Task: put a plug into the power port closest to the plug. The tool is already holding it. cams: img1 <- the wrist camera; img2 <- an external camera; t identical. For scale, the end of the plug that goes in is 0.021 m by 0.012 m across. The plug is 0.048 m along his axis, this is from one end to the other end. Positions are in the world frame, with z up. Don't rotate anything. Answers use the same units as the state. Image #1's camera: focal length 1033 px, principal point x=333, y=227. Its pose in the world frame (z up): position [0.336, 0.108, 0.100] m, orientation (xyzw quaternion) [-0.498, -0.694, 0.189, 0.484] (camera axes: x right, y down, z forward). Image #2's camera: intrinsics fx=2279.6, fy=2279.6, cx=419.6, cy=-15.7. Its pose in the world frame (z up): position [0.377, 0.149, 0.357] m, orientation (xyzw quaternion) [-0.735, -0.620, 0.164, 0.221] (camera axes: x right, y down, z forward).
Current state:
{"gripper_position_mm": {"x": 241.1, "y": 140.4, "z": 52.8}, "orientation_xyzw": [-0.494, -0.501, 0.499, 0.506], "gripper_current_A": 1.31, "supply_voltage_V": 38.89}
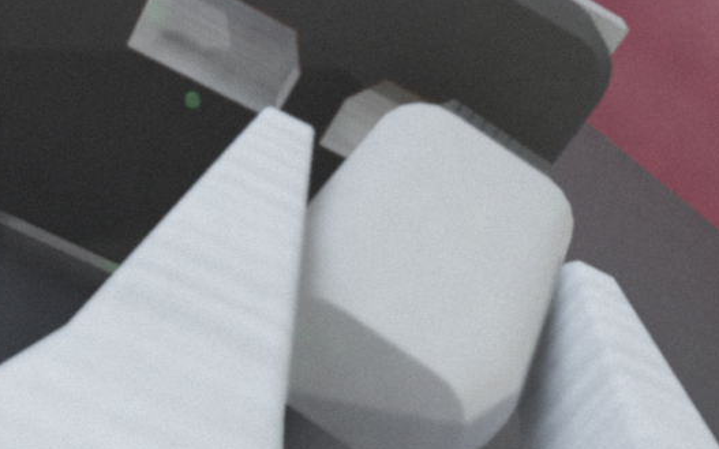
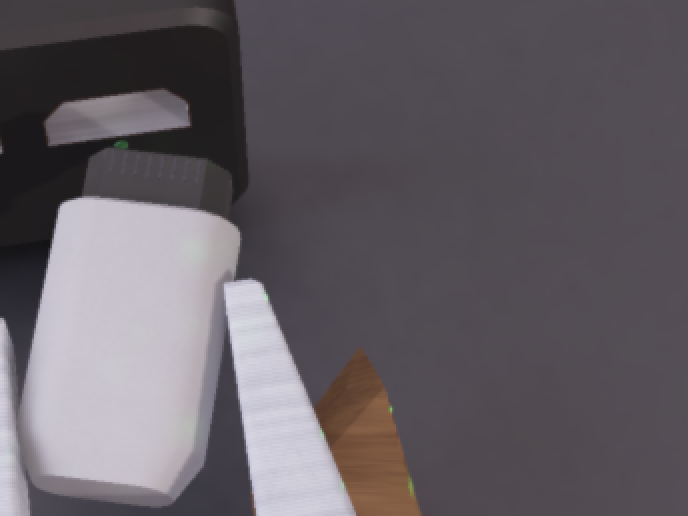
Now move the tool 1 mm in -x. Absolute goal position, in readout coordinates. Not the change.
{"x": 240.1, "y": 140.4, "z": 52.8}

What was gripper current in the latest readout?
1.31 A

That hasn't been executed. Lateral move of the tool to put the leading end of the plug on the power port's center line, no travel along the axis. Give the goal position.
{"x": 241.1, "y": 134.8, "z": 46.2}
